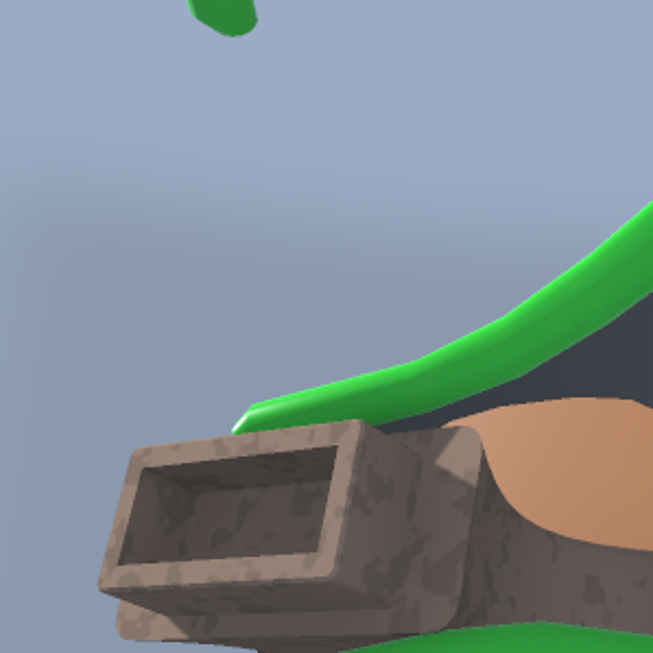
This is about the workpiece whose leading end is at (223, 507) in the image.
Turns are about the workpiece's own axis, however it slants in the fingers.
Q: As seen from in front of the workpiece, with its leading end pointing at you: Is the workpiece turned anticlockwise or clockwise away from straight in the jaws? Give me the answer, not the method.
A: clockwise

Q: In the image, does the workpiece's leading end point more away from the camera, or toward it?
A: toward
